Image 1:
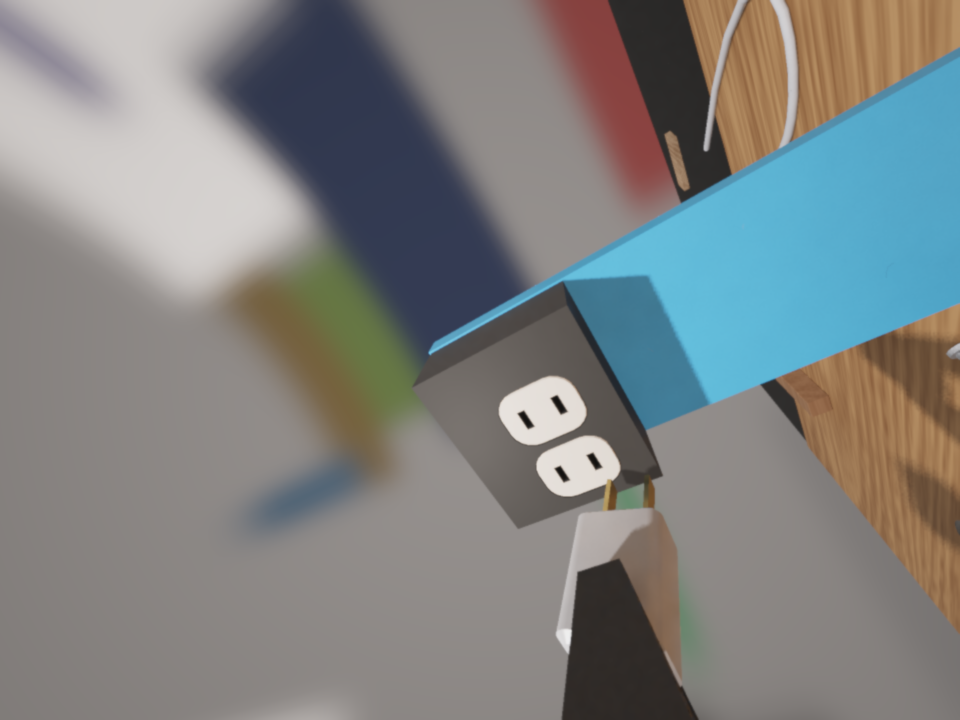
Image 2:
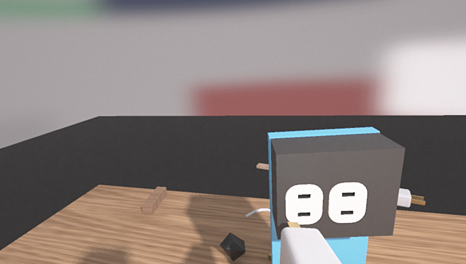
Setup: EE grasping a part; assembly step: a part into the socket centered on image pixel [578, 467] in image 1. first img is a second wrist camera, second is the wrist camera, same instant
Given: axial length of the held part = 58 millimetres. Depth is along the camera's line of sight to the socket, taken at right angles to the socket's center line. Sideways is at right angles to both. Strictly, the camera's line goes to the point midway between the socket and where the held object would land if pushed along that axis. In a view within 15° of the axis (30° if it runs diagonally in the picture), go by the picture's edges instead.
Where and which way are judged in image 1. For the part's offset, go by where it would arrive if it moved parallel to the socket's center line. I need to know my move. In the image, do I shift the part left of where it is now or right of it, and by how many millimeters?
Left of it, 16.6 mm

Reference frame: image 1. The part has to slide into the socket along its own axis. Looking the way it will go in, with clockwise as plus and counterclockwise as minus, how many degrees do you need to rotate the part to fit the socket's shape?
-6°

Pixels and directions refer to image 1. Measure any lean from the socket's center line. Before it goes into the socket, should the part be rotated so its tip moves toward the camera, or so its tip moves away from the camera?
It should be rotated so its tip moves away from the camera.

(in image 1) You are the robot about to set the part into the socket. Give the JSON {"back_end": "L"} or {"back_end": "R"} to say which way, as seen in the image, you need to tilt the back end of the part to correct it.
{"back_end": "R"}

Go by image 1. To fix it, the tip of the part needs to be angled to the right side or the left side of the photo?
It needs to be angled to the left side.
